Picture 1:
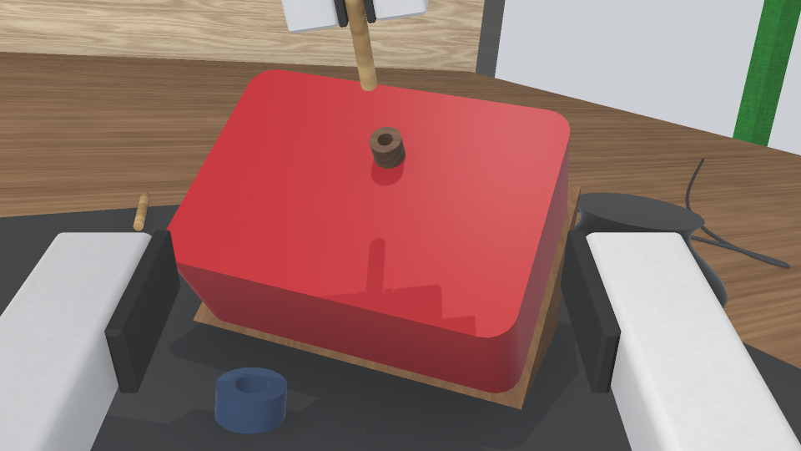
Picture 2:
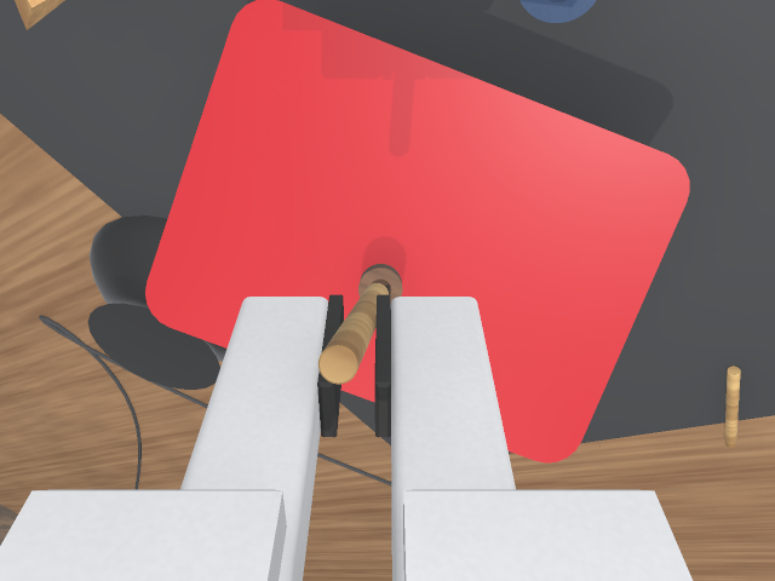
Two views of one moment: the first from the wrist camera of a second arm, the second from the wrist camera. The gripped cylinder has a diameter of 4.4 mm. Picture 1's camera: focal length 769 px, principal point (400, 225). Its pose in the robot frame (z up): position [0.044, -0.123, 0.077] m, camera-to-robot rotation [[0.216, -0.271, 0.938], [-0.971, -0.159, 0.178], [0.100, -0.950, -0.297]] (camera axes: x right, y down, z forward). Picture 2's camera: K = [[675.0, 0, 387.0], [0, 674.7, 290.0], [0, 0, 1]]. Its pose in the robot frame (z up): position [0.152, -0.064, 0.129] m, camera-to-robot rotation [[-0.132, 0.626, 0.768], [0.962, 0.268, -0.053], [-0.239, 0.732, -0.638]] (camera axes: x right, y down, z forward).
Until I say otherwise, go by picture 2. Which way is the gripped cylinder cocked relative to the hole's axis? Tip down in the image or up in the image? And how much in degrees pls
0.1° up
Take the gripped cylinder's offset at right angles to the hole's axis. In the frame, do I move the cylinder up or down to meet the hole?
down
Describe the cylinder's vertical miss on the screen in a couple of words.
Too far up
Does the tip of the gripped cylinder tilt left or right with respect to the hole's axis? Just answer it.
Right
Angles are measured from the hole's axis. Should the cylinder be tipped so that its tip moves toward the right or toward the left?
Its tip should move toward the left.
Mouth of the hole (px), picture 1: (385, 139)
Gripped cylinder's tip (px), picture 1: (369, 85)
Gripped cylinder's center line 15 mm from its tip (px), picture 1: (362, 44)
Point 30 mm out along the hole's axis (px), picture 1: (365, 69)
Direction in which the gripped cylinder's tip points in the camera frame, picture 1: [0.09, 0.54, 0.84]
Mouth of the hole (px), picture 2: (380, 289)
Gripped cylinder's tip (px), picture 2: (376, 294)
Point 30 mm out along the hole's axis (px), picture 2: (378, 314)
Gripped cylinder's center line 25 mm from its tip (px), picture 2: (362, 321)
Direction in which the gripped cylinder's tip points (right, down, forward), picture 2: [0.07, -0.15, 0.99]
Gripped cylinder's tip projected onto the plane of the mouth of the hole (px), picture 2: (378, 276)
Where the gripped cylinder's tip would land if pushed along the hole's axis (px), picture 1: (386, 146)
